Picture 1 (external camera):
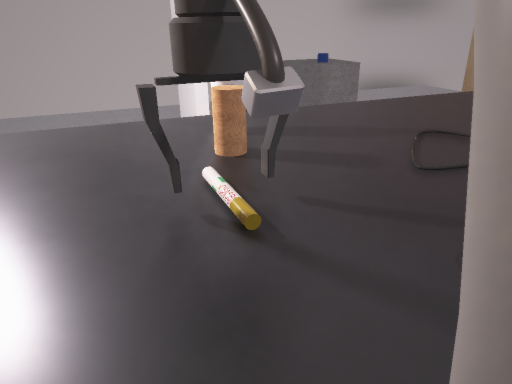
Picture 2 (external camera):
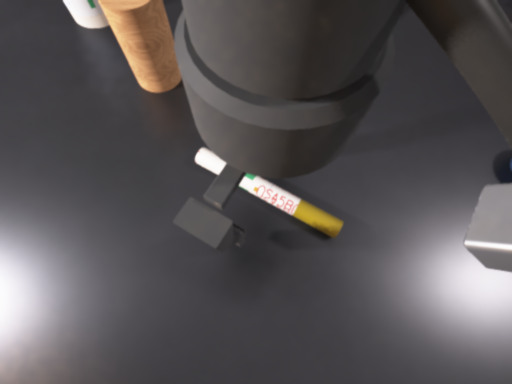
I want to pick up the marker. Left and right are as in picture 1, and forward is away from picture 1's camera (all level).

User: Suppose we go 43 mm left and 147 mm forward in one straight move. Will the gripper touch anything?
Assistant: Yes
